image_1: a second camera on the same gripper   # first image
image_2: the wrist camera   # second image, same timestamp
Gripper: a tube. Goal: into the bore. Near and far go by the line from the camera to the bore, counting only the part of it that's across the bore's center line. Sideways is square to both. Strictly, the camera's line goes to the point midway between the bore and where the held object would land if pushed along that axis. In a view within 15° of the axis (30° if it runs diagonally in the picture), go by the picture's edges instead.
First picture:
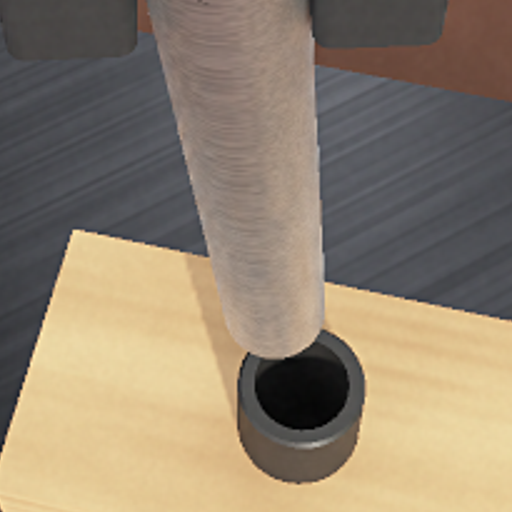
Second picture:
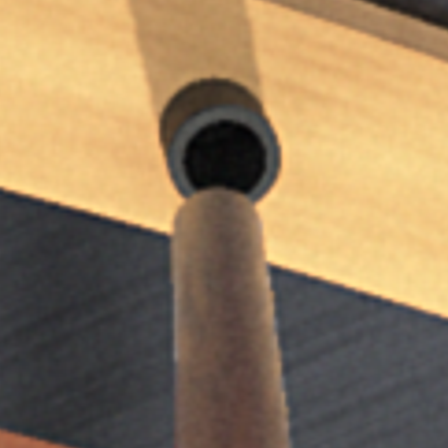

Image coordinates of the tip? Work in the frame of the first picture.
(274, 308)
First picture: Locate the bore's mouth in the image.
(301, 383)
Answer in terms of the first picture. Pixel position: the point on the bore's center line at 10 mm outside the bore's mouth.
(304, 347)
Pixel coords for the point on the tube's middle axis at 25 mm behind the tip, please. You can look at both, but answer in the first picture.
(261, 217)
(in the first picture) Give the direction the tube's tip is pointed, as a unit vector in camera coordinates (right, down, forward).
[0.08, 0.47, 0.88]
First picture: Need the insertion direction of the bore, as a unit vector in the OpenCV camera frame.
[0.02, 0.57, 0.82]
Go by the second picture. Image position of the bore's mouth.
(224, 160)
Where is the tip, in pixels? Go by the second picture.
(217, 229)
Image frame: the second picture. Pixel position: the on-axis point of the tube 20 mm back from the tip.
(224, 325)
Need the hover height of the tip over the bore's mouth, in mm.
22
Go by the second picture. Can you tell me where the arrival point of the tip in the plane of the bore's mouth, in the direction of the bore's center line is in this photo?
(196, 165)
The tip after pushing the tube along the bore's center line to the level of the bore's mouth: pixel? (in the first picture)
(270, 391)
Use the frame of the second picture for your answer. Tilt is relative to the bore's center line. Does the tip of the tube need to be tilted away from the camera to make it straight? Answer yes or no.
yes
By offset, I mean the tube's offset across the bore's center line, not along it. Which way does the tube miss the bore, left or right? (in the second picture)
left
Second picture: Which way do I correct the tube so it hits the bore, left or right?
right
